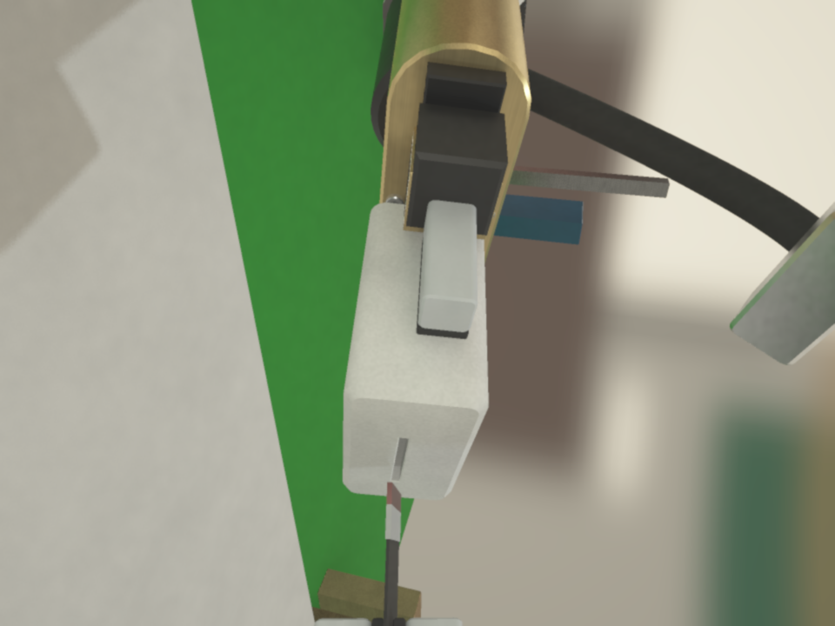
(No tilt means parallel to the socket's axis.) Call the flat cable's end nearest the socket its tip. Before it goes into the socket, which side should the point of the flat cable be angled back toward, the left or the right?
It should be angled back toward the right.
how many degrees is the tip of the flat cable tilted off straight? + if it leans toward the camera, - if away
+14°
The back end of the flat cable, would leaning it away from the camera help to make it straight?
No
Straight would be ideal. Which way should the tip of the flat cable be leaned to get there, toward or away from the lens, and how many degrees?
Away from the lens, 14°
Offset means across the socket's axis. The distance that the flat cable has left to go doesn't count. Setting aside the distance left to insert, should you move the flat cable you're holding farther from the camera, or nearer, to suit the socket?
Farther
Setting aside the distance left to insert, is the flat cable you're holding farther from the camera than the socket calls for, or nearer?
Nearer
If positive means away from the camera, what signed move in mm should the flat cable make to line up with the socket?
+8 mm
